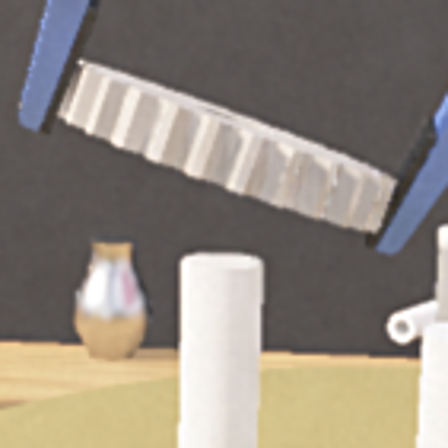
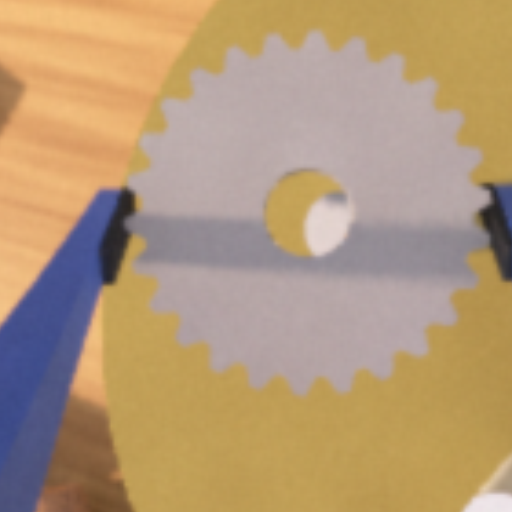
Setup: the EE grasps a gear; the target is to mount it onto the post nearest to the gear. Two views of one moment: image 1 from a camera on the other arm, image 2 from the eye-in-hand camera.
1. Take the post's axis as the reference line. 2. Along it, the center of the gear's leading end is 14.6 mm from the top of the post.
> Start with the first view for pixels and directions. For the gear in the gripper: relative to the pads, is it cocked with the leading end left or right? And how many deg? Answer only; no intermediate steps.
0.0°
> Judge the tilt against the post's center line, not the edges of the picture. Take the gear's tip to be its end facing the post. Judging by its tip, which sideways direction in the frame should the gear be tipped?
Right
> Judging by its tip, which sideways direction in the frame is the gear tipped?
Left
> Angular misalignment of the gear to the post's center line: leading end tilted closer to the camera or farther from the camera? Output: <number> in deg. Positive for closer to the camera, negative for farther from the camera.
3.9
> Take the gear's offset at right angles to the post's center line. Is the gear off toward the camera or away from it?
away
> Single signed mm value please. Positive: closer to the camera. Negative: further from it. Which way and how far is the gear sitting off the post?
-2.1
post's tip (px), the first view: (222, 261)
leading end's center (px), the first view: (217, 170)
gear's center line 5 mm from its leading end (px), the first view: (228, 142)
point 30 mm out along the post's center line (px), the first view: (227, 77)
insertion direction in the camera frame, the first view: [-0.02, 0.97, 0.23]
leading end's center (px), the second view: (308, 214)
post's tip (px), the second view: (340, 229)
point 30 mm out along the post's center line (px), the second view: (279, 227)
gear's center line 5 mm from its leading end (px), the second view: (308, 213)
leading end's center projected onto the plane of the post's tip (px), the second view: (335, 215)
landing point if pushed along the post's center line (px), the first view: (215, 258)
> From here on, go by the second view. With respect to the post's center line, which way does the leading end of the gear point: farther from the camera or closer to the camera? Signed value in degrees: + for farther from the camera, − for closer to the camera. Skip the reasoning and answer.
19.0
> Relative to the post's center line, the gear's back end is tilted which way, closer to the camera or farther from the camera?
closer
